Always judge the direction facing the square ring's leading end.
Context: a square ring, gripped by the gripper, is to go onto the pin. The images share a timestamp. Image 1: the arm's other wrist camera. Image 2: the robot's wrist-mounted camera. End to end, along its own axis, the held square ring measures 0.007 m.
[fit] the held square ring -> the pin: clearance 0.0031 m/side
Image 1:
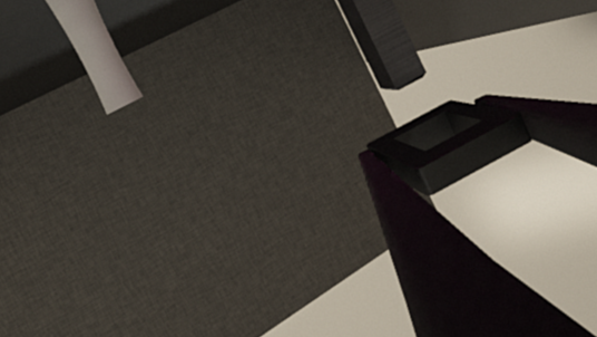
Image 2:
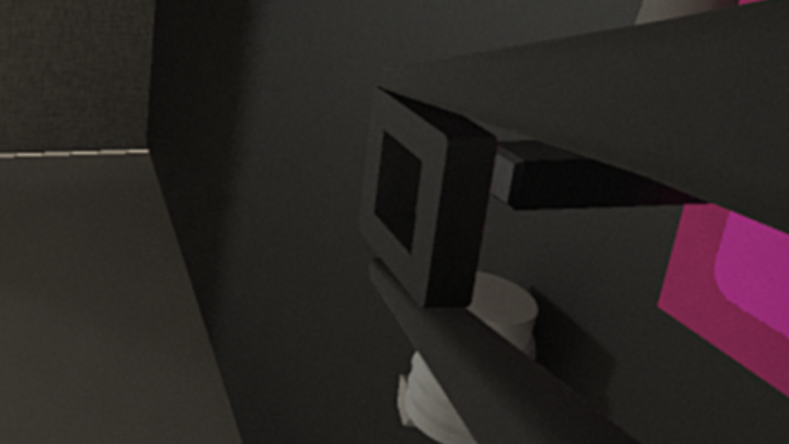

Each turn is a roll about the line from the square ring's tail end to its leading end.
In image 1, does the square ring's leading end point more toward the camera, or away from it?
toward

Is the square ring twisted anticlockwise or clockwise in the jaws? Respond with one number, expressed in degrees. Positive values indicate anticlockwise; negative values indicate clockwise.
8

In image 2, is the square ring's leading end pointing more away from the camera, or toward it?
away
